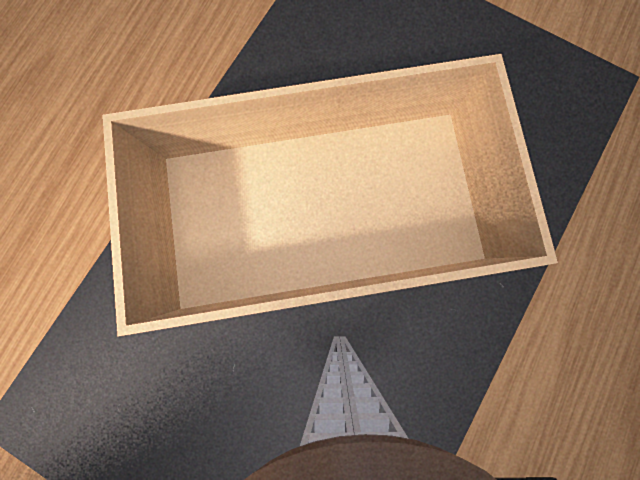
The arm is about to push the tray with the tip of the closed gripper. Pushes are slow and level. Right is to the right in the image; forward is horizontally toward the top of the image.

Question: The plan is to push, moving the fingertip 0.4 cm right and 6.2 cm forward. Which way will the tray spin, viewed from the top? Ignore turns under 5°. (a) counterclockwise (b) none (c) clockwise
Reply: a
